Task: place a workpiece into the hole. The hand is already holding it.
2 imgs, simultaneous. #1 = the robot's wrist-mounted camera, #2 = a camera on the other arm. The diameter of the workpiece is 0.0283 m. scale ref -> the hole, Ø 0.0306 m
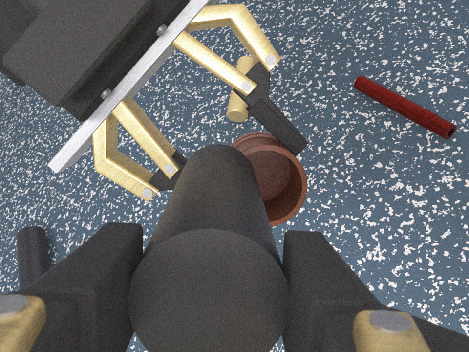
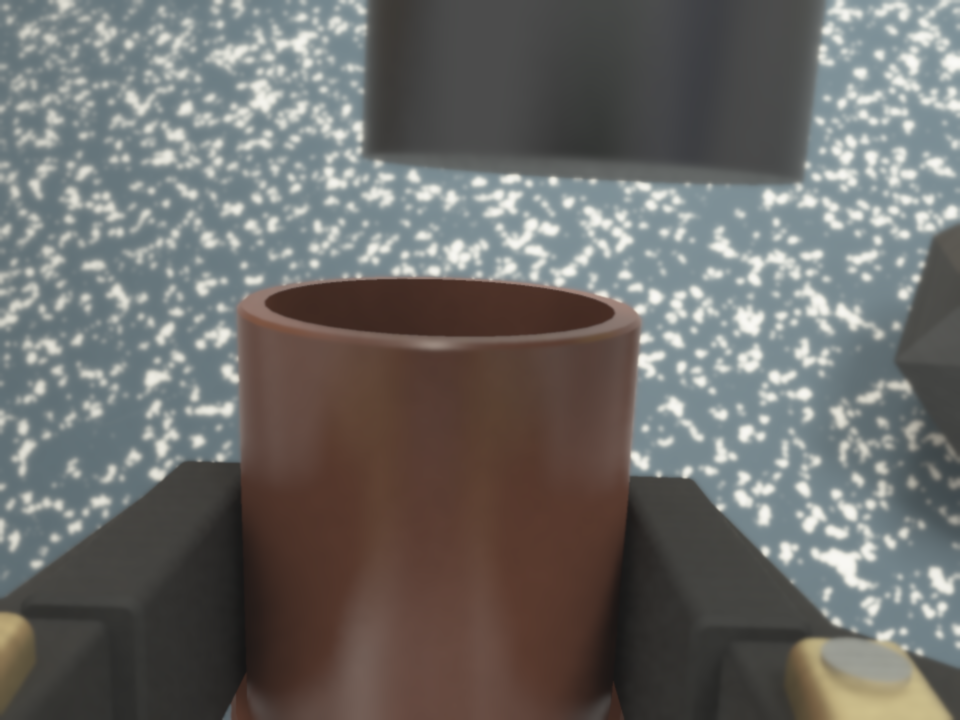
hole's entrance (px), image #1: (265, 186)
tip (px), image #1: (218, 180)
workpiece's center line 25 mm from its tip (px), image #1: (217, 199)
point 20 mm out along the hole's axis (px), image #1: (269, 198)
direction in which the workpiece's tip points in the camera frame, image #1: [-0.02, -0.23, 0.97]
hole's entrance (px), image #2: (441, 302)
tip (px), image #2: (576, 171)
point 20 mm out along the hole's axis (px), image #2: (447, 65)
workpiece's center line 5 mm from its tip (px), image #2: (582, 92)
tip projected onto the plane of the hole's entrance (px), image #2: (566, 346)
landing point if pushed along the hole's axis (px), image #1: (219, 175)

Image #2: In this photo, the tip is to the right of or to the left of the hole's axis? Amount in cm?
1.0 cm right

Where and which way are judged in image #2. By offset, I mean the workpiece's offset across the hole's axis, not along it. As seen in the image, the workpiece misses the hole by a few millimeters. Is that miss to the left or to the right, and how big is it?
To the right, 10 mm

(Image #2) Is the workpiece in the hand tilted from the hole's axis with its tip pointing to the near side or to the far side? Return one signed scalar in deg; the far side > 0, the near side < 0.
-2.7

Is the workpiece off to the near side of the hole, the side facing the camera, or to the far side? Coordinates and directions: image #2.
near

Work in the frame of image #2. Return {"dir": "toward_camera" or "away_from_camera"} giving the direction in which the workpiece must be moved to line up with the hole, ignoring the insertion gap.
{"dir": "away_from_camera"}

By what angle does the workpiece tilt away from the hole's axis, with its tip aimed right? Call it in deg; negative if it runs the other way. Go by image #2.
-1.3

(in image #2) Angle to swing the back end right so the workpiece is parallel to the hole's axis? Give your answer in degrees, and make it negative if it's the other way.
-1.3

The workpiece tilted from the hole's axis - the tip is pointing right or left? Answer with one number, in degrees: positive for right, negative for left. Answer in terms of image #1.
-1.0

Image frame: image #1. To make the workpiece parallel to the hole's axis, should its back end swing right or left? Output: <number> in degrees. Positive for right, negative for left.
-1.0
